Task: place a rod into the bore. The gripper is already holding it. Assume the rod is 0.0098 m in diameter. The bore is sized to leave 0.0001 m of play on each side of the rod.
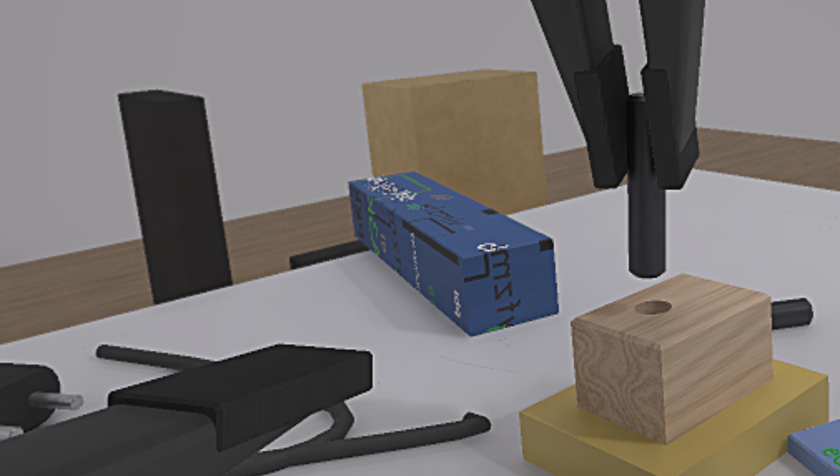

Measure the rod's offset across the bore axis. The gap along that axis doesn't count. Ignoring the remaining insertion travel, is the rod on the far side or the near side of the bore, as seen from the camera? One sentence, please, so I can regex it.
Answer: It is on the near side.
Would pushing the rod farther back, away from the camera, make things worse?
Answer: No
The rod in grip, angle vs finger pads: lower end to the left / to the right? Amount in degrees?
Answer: left, 3 deg
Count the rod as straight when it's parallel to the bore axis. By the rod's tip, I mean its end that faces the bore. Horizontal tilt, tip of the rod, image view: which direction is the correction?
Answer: Right
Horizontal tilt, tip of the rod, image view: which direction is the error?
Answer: Left
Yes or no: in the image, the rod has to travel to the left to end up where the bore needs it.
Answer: No
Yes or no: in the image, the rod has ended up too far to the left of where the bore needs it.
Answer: Yes
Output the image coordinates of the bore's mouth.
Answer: (653, 307)
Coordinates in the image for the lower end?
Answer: (647, 273)
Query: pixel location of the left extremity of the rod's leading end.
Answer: (633, 274)
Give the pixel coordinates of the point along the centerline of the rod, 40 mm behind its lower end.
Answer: (646, 121)
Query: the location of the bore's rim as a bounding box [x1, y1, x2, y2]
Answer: [634, 300, 672, 314]
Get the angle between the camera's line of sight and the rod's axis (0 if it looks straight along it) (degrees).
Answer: 70 deg
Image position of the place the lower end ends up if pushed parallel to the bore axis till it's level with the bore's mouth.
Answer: (649, 311)
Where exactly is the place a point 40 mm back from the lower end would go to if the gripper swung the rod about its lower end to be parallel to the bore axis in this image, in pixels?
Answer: (638, 120)
